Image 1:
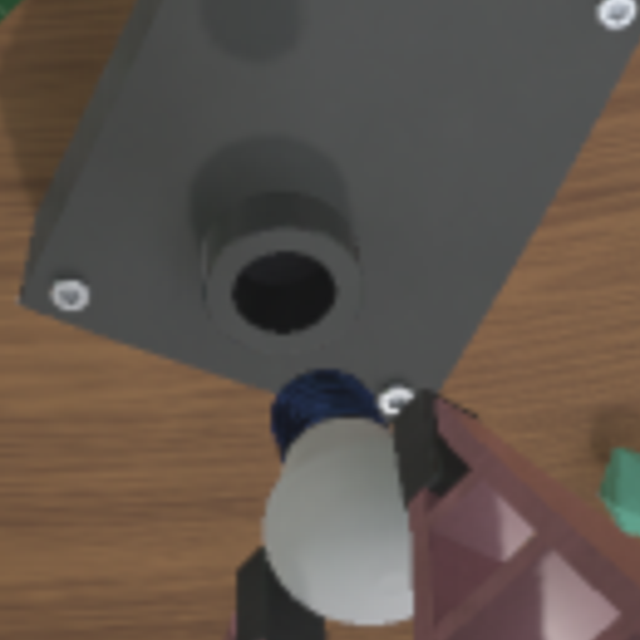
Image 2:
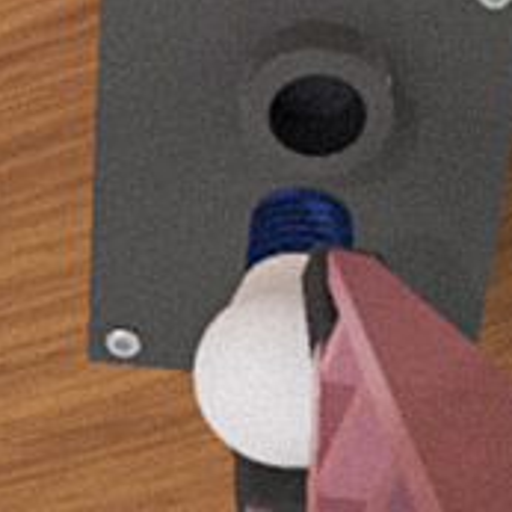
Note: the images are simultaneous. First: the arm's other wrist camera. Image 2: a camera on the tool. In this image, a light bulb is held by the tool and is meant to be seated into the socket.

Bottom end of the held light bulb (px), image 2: (302, 220)
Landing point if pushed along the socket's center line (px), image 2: (299, 120)
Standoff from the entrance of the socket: 25.1 mm
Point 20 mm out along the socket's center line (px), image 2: (321, 193)

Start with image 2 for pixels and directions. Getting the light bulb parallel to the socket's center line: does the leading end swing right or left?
Left

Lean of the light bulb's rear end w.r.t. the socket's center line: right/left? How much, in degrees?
3° left
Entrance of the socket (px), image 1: (284, 293)
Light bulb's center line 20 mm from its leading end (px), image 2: (296, 343)
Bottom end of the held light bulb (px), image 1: (321, 411)
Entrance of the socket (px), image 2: (317, 116)
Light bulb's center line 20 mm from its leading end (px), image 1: (359, 504)
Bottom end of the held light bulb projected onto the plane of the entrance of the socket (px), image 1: (303, 293)
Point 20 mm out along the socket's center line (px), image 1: (296, 385)

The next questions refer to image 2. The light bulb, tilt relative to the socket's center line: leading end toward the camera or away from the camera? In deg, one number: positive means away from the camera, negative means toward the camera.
-9

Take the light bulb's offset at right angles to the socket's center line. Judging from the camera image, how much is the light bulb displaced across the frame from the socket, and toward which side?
2.3 mm toward the left

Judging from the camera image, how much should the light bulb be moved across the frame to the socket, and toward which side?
2.3 mm toward the right

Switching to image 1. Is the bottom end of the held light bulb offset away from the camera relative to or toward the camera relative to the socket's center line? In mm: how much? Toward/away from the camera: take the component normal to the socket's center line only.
0.4 mm away

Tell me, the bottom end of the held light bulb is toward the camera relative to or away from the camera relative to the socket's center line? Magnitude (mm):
0.4 mm away
